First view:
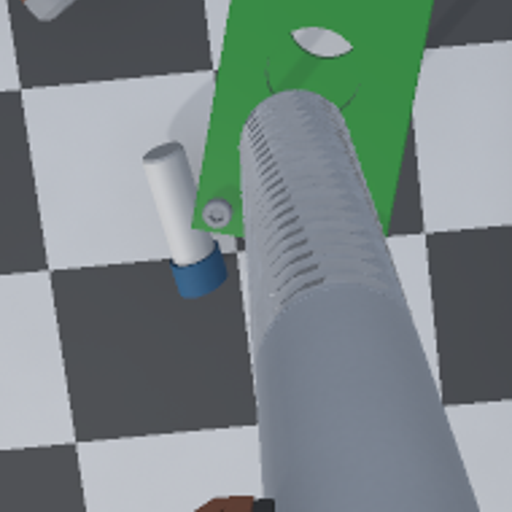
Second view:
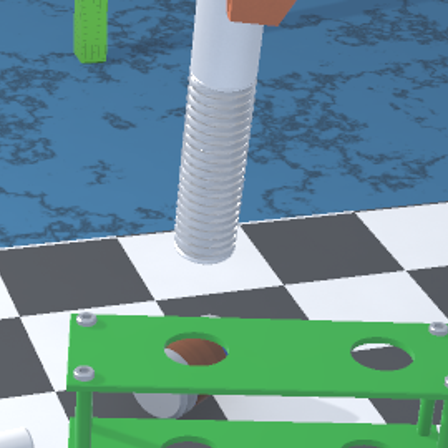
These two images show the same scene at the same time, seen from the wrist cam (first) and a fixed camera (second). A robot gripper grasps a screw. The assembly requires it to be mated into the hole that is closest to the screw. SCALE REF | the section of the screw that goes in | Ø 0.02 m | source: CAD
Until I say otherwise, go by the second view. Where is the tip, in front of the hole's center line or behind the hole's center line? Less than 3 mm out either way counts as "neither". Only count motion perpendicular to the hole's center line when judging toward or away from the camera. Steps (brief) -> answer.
The second view: tip at [204, 246], hole at [196, 348]
The first view: tip at [293, 138], hole at [313, 73]
Let g be the gap along the axis, d the offset away from the second view's camera, and s the offset to the right in the second view
s ≈ 0.7 mm
In the second view it looks 32.4 mm out along the axis: 0.85 g + 0.52 d = 32.4
In the first view it looks -0.5 mm across the axis (right is positive): -1.0 d - 0.01 s = -0.5
Solving: g = 37.8 mm, d = 0.5 mm
=> neither
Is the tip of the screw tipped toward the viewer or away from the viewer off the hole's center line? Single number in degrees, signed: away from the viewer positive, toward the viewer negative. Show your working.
Tip at [204, 246]
50 mm back along its center line: [219, 113]
If it were straight, that would be at [212, 97]
The difference has a component of 12.4 px toward the viewer
At about 1.34 px/mm, that's 12.4 / 1.34 = 9.3 mm
Its back end leans asin(9.3 / 50) = 11° that way, so its tip points away from the viewer
=> 11
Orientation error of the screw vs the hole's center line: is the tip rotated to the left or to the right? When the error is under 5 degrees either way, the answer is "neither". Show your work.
Tip at [204, 246]
50 mm back along its center line: [219, 113]
If it were straight, that would be at [212, 97]
The difference has a component of 7.2 px to the right
At about 3.38 px/mm, that's 7.2 / 3.38 = 2.1 mm
Its back end leans asin(2.1 / 50) = 2° that way, so its tip points to the left
=> neither
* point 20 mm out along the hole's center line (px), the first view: [304, 106]
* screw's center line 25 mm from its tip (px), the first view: [306, 203]
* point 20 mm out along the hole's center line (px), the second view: [199, 295]
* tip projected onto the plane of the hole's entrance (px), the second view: [198, 348]
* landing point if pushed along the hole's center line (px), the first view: [311, 70]
